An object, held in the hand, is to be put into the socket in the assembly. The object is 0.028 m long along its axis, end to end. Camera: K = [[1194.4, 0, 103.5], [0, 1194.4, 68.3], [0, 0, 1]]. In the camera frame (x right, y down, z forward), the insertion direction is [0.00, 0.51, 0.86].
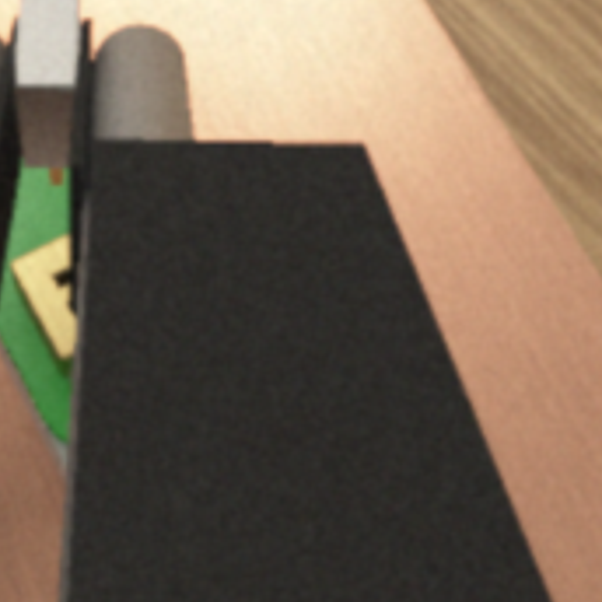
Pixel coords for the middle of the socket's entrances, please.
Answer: (70, 291)

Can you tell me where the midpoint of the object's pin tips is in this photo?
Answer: (58, 160)

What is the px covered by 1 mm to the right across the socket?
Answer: 6.5

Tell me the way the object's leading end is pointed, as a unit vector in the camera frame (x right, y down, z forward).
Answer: [0.00, 0.51, 0.86]

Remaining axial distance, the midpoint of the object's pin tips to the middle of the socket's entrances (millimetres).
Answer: 48.6 mm

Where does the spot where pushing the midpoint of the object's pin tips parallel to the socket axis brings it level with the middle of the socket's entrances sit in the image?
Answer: (69, 299)

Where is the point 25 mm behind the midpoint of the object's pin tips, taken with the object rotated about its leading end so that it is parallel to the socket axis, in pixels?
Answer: (48, 51)

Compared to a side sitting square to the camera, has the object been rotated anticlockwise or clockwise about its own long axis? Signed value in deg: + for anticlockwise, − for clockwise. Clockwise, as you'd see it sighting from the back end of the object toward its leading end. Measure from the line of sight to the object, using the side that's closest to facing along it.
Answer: -7

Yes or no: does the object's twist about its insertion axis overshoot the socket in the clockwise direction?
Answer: Yes

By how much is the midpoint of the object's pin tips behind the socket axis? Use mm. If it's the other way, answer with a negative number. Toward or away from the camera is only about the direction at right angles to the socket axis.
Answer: -1.2

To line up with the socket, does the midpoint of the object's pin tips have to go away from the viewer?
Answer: yes
